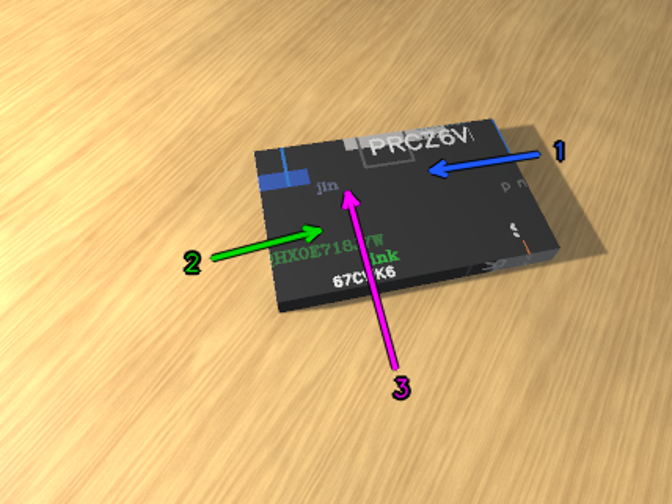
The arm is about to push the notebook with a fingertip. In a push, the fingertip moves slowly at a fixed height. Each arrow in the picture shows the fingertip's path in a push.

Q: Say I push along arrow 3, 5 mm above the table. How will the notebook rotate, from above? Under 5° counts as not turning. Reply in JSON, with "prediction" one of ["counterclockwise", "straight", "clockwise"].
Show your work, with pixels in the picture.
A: The push goes from [395, 367] to [347, 193].
In the picture, it goes mostly up.
The center of mass is at [398, 204].
The push's line passes left of the center of mass.
Pushing up, left of the center of mass, turns it clockwise.
Answer: {"prediction": "clockwise"}
